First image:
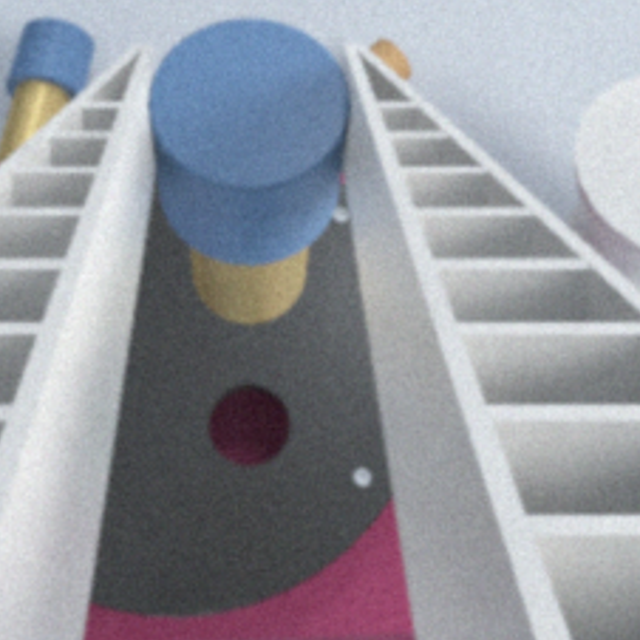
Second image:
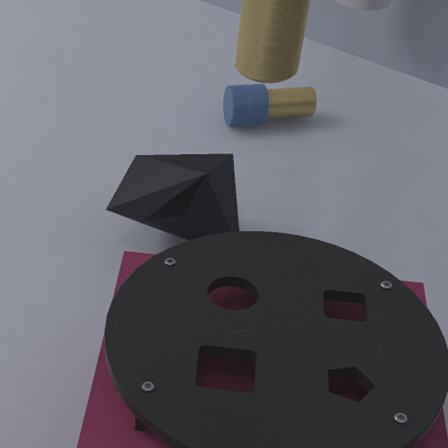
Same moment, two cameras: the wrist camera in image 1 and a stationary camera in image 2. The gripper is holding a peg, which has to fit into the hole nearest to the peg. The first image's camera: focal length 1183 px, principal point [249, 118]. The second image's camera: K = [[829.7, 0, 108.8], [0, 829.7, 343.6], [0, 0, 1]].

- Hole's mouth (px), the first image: [249, 424]
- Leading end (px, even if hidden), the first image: [249, 273]
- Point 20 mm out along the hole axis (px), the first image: [249, 397]
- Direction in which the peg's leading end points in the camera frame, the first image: [0.00, 0.51, 0.86]
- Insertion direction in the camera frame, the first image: [0.00, 0.51, 0.86]
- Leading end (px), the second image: [265, 69]
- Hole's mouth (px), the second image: [233, 293]
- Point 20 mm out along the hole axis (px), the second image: [239, 250]
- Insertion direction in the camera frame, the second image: [0.00, 0.71, 0.71]
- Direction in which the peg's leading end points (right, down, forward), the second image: [-0.01, 0.71, 0.71]
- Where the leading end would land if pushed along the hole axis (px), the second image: [233, 293]
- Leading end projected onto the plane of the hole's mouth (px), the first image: [249, 424]
